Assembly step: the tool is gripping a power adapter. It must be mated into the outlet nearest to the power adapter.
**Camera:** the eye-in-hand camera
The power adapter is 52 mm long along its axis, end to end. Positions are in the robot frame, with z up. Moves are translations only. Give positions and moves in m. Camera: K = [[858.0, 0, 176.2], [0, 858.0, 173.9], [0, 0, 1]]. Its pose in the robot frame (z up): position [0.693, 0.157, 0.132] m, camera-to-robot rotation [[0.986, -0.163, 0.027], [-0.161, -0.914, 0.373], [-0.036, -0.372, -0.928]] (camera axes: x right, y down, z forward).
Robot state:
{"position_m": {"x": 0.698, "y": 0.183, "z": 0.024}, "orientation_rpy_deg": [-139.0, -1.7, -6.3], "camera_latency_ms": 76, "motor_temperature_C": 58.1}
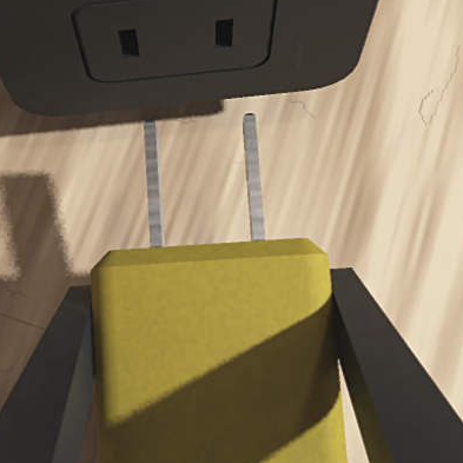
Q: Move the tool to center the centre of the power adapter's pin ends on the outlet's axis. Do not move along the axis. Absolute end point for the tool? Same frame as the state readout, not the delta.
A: {"x": 0.696, "y": 0.183, "z": 0.026}

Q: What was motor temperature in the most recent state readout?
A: 58.1 C
